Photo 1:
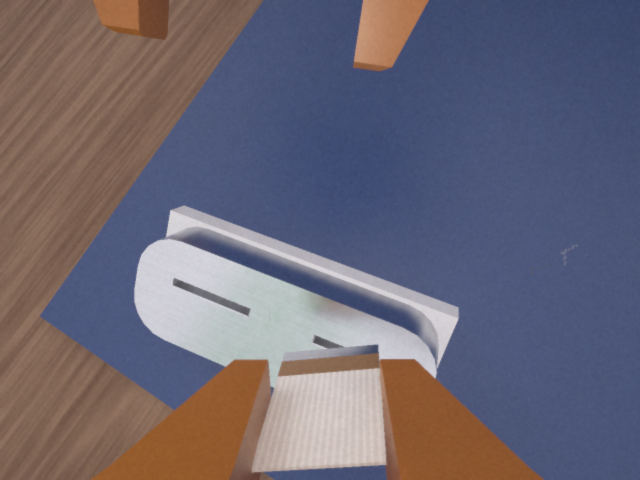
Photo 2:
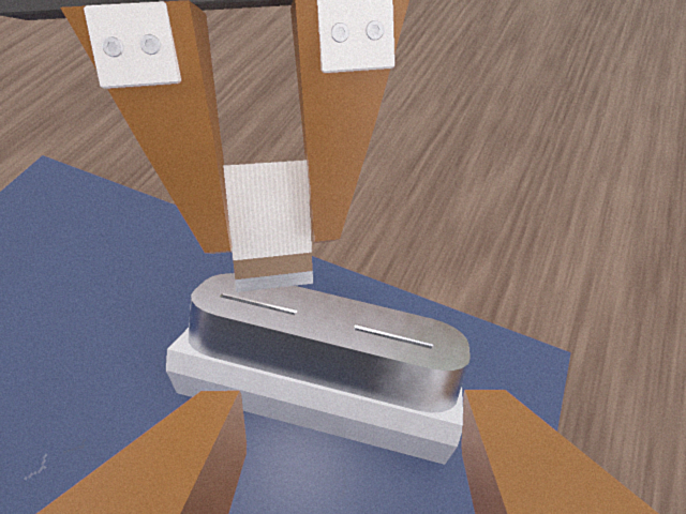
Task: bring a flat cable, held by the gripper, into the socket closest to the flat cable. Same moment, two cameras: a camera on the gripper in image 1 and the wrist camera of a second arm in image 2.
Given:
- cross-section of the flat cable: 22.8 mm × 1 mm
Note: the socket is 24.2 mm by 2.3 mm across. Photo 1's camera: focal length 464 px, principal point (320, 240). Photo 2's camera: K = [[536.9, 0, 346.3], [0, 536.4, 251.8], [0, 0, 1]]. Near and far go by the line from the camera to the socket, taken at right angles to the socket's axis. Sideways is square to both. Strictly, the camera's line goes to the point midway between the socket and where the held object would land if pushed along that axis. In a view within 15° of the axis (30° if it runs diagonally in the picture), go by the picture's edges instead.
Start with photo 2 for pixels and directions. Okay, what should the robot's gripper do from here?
Swing the flat cable's back end 11 degrees to the right, pivoting on its leading end. Roll it 24 degrees clockwise, as seen from its back end. Shift the flat cable 4.4 mm to the left and 6.2 mm further from the camera. Then slide it straight in.

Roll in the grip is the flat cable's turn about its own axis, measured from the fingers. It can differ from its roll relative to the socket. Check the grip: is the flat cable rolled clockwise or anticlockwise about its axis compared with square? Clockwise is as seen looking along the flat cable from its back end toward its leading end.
Anticlockwise
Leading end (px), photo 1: (331, 350)
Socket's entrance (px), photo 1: (356, 356)
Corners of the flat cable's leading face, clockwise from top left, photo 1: (284, 352), (378, 344), (378, 348), (285, 356)
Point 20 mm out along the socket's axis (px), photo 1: (337, 401)
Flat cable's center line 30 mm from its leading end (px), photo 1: (320, 436)
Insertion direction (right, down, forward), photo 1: [0.28, -0.26, 0.92]
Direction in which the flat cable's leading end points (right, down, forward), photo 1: [0.09, -0.29, 0.95]
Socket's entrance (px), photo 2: (257, 304)
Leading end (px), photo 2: (275, 287)
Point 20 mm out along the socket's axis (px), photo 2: (265, 245)
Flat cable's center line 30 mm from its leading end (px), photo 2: (268, 188)
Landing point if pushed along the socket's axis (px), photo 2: (271, 315)
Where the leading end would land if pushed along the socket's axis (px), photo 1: (340, 332)
